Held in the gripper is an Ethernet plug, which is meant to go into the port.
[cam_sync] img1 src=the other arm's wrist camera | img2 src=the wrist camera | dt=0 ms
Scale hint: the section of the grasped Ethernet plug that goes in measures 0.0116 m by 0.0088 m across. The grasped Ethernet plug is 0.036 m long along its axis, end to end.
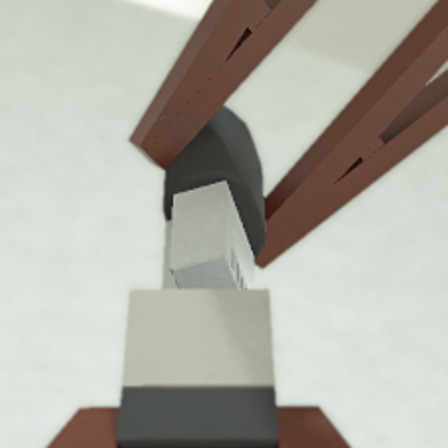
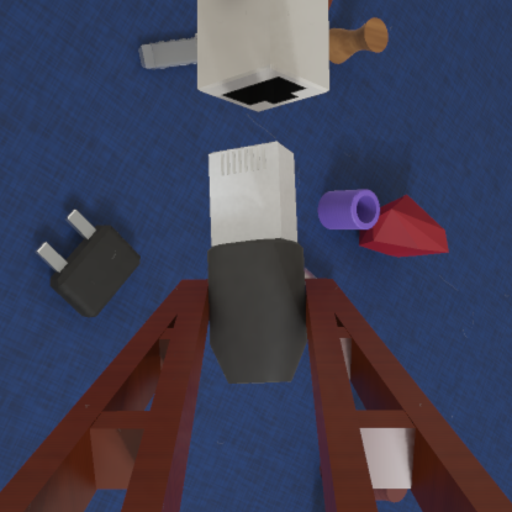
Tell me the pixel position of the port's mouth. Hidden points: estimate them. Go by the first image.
(200, 345)
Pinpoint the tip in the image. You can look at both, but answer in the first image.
(214, 302)
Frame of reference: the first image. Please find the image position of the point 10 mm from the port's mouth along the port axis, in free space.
(201, 291)
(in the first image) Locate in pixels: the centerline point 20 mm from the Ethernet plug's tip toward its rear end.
(214, 202)
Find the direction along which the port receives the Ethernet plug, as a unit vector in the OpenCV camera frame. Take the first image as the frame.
[0.00, 0.66, -0.75]
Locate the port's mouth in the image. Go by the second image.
(263, 91)
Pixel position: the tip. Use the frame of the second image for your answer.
(251, 152)
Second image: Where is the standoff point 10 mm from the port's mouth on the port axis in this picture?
(263, 153)
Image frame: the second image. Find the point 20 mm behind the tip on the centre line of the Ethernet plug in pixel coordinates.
(256, 279)
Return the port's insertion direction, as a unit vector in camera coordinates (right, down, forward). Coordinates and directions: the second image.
[0.00, -1.00, 0.08]
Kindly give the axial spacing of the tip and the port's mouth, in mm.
9.8
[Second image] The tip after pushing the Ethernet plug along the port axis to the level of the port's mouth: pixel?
(251, 91)
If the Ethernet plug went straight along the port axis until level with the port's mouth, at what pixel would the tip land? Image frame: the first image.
(214, 355)
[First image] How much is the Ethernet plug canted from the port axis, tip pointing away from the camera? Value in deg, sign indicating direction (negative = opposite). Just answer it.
3
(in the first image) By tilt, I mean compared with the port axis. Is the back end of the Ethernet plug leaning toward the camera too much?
Yes
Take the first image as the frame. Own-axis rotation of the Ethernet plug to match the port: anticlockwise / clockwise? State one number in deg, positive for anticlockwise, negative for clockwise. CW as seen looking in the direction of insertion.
17
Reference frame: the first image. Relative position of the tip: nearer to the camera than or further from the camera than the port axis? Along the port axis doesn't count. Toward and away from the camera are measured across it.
further
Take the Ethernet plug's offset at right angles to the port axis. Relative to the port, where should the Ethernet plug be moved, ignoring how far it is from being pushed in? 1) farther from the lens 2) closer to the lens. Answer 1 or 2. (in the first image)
2
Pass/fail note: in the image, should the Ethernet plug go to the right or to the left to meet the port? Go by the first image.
To the left
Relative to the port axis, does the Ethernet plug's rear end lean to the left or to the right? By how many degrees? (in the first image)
0 degrees
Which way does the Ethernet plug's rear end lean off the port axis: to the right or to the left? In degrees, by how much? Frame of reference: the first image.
0 degrees
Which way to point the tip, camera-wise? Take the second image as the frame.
Toward the camera.
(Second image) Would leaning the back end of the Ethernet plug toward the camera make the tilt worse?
Yes
